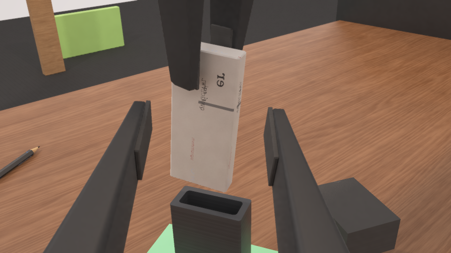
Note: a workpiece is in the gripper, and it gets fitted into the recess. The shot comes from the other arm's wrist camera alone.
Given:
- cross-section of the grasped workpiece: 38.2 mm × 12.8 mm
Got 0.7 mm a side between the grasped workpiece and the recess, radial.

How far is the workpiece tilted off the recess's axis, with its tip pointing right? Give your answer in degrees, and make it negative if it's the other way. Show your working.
Tip at (200, 179)
50 mm back along its center line: (205, 110)
If it were straight, that would be at (196, 107)
The difference has a component of 8.4 px right
At about 1.73 px/mm, that's 8.4 / 1.73 = 4.9 mm
Its tail end leans asin(4.9 / 50) = 6° that way, so its tip points left
Answer: -6

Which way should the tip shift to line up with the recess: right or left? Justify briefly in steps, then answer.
Tip at (200, 179), recess at (210, 202)
Gap along the axis ≈ 14.3 mm
Pushed straight in, it lands at (202, 197)
Its miss has a component of 8.5 px left
Scale that way ≈ 1.55 px/mm
Offset = 8.5 / 1.55 = 5.5 mm
Answer: Right

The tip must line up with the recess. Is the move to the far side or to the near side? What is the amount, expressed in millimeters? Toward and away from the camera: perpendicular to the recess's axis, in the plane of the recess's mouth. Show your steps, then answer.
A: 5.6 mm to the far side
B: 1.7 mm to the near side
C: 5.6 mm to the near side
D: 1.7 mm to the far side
Tip at (200, 179), recess at (210, 202)
Gap along the axis ≈ 14.3 mm
Pushed straight in, it lands at (202, 197)
Its miss has a component of 5.2 px to the far side
Scale that way ≈ 0.93 px/mm
Offset = 5.2 / 0.93 = 5.6 mm
Answer: C

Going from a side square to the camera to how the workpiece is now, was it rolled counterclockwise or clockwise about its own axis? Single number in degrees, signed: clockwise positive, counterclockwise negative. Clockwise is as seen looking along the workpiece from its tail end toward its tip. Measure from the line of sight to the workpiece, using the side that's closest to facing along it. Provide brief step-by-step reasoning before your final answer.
Across its tip, its midline runs from (174, 171) to (228, 187)
Square to the camera, that would run from (171, 177) to (229, 180)
So it's rolled about 21° clockwise
Answer: 21

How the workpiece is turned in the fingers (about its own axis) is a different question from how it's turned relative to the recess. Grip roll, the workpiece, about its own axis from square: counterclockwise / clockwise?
Counterclockwise

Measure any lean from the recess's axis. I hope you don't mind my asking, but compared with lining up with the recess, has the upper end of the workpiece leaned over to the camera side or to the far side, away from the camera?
Camera side

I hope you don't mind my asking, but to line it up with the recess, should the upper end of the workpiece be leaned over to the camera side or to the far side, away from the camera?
Far side
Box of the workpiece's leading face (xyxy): [170, 166, 231, 192]
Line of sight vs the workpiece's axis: 52 degrees
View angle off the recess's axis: 53 degrees
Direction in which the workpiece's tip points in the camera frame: [-0.08, 0.86, 0.51]
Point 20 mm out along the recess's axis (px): (209, 175)
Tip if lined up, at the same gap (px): (209, 183)
